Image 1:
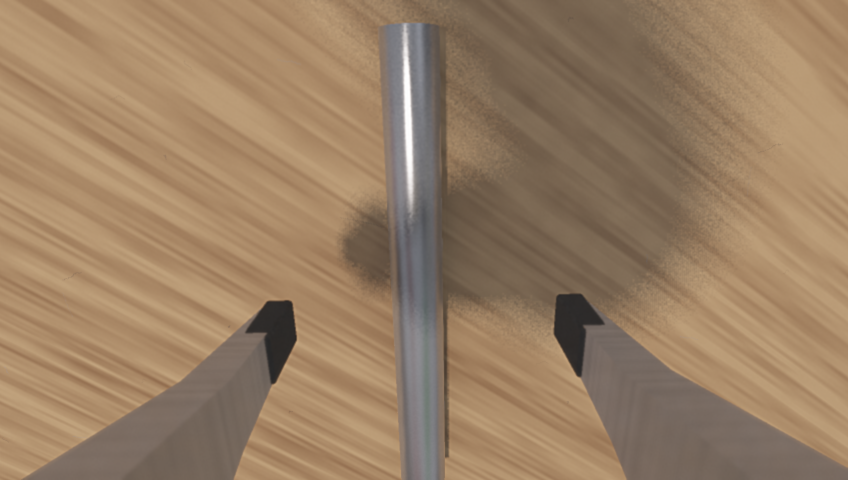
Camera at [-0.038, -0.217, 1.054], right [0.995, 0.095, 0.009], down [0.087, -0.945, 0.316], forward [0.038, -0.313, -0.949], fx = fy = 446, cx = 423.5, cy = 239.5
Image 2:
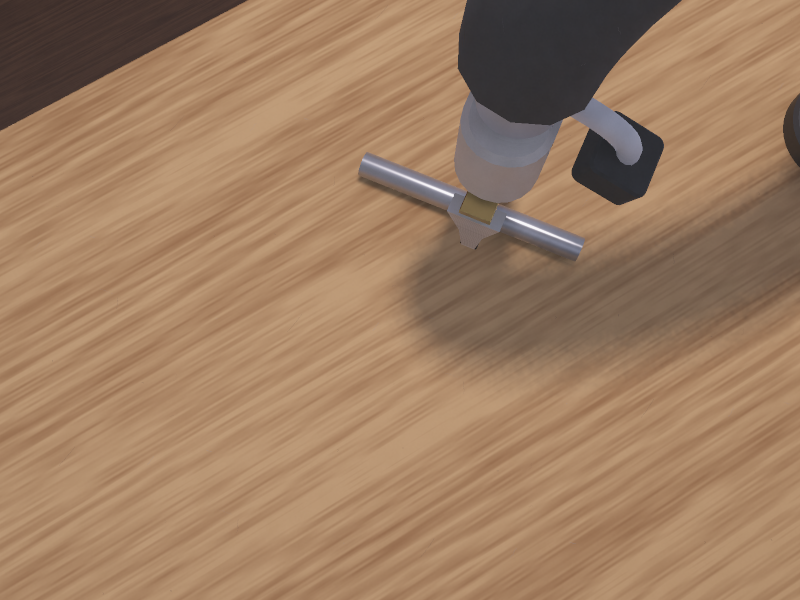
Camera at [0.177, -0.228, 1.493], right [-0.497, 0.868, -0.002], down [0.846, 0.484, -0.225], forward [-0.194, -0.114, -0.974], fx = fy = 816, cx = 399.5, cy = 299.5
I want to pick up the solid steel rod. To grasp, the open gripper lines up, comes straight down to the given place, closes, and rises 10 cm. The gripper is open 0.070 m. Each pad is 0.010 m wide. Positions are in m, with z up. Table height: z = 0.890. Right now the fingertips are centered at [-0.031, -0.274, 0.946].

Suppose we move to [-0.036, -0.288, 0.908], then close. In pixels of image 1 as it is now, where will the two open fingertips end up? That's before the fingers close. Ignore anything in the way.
[309, 302] and [503, 297]

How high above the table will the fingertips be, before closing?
0.018 m

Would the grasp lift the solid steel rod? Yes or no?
No
